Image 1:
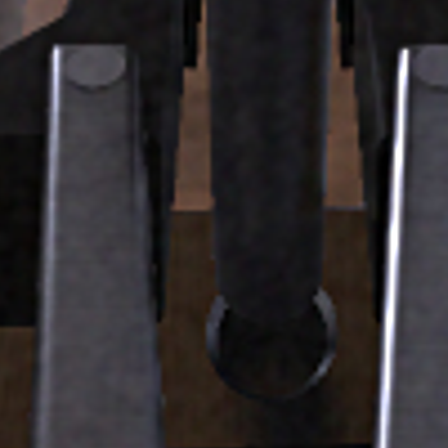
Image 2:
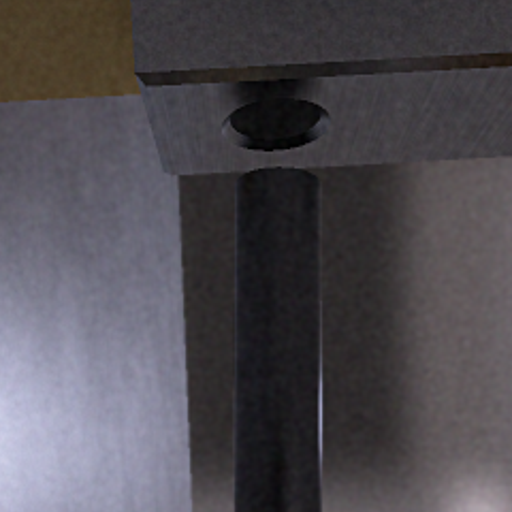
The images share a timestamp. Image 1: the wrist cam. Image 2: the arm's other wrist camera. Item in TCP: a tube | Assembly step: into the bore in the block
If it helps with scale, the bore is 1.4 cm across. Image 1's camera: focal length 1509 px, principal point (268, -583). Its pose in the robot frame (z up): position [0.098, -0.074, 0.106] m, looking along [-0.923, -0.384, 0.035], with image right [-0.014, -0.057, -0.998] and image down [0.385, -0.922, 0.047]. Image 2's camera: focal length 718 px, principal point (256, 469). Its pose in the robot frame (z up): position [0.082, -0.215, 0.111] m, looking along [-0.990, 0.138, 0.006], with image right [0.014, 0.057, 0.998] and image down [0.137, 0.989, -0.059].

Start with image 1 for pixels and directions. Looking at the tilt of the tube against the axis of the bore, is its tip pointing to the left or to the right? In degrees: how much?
left, 3°
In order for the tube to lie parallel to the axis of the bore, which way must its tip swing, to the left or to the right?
right
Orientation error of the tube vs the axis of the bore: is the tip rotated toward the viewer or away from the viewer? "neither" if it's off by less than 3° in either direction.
neither
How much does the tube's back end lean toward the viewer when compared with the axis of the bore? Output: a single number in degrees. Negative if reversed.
2
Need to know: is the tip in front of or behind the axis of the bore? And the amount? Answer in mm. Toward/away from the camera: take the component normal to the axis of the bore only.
behind, 3.6 mm
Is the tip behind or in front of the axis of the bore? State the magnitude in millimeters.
behind, 3.6 mm
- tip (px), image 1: (268, 267)
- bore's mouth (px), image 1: (271, 331)
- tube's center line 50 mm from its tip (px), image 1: (268, 12)
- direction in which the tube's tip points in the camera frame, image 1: [0.00, 0.85, 0.53]
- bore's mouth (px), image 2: (276, 126)
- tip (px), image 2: (277, 186)
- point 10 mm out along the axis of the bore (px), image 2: (279, 192)
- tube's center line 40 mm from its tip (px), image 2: (277, 441)
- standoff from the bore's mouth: 7.7 mm
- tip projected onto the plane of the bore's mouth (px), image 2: (274, 137)
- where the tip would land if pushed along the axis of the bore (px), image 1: (272, 302)
